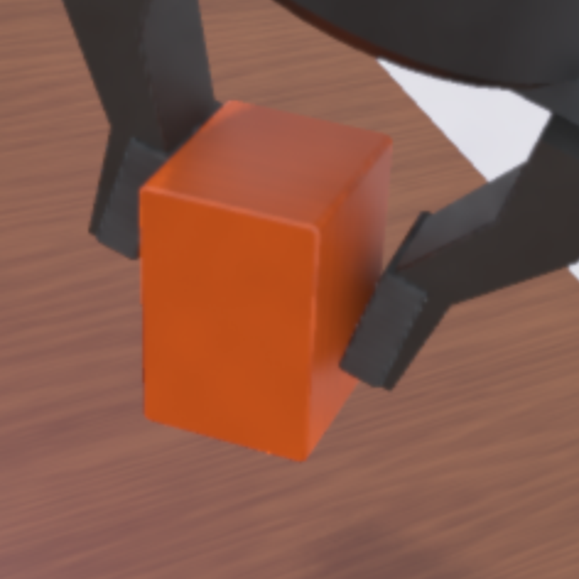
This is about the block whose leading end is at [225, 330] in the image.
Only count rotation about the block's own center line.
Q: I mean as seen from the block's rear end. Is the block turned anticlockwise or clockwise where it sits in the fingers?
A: Clockwise

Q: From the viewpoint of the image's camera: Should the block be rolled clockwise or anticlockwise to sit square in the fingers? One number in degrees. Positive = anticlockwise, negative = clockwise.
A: -18

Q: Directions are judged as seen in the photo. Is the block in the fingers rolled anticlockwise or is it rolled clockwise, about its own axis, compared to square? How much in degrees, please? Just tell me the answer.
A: 18° anticlockwise

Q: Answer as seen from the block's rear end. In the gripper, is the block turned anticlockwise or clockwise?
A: Clockwise
